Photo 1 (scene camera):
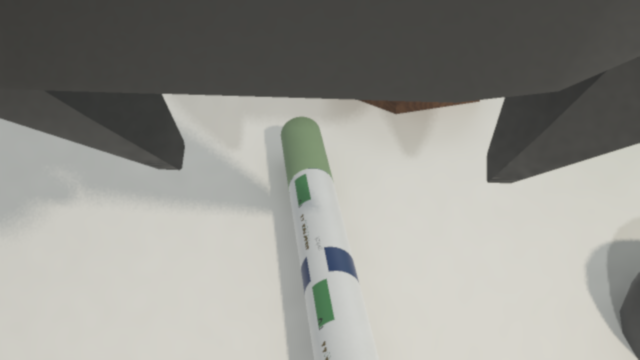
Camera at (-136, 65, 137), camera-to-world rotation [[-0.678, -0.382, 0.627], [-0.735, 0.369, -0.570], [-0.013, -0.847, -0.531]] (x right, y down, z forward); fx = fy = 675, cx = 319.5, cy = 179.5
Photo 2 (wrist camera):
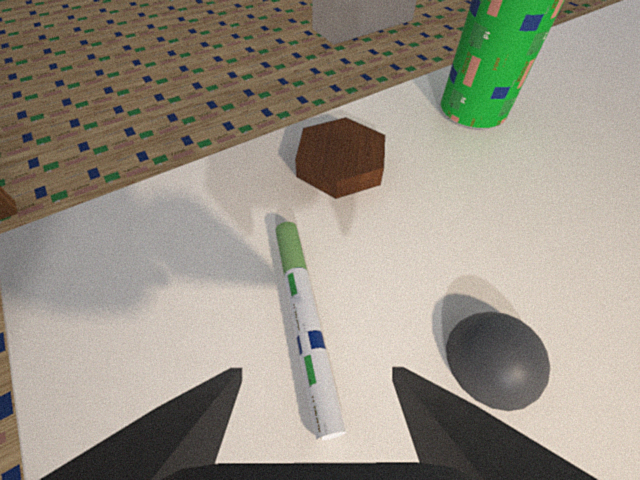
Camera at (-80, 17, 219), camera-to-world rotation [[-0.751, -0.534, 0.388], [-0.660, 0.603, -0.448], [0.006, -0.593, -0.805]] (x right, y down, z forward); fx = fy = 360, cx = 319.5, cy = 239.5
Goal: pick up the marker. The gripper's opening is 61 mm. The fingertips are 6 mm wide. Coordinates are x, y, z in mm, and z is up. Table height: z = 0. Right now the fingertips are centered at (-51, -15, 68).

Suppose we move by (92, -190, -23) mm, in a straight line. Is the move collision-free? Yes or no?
Yes

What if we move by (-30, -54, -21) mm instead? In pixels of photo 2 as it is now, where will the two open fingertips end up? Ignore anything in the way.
(373, 341) and (497, 341)

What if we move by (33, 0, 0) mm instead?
(193, 323) and (330, 322)
